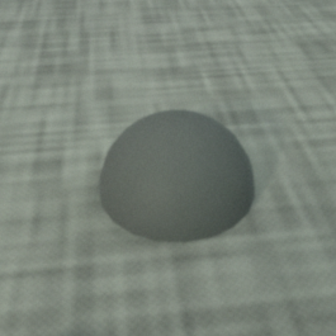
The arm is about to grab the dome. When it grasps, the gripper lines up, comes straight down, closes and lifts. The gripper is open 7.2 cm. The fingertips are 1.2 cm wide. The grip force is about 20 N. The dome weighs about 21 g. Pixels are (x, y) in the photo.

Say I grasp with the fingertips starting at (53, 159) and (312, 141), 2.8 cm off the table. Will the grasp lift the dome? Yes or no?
No
